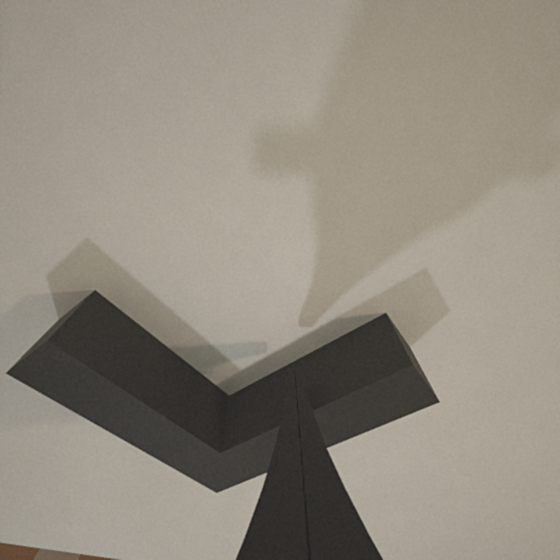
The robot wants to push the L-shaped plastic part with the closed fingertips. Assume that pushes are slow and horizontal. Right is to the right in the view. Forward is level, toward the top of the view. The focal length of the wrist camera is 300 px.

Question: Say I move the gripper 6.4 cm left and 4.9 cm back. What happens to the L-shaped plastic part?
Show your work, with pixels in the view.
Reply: The push goes from [294, 373] to [172, 438].
In the view, it goes mostly left.
The center of mass is at [233, 400]. Projected to the push's height, it's at [232, 405].
The push's line passes through the center of mass.
Pushing left, through the center of mass, slides it with almost no turn.
Answer: It slides along with almost no turn.
